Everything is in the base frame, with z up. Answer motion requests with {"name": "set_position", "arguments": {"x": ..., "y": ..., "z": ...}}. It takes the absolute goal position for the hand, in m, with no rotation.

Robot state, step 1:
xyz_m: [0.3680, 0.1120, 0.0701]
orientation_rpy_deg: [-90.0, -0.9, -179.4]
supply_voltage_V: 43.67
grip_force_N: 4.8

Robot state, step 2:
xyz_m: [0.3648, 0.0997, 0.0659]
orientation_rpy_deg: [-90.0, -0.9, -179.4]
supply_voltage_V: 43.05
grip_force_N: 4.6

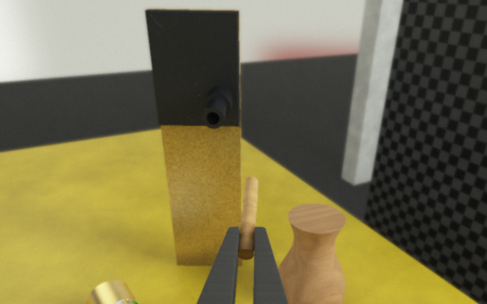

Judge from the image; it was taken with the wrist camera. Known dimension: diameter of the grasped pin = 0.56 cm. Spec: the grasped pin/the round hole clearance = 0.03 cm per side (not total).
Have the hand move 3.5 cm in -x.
{"name": "set_position", "arguments": {"x": 0.3298, "y": 0.0997, "z": 0.0659}}

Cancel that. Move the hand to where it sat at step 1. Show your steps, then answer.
Now at [0.3648, 0.0997, 0.0659]
Move by [0.0032, 0.0123, 0.0042]
x: 0.3648 + 0.0032 = 0.3680
y: 0.0997 + 0.0123 = 0.1120
z: 0.0659 + 0.0042 = 0.0701
Answer: {"name": "set_position", "arguments": {"x": 0.3680, "y": 0.1120, "z": 0.0701}}
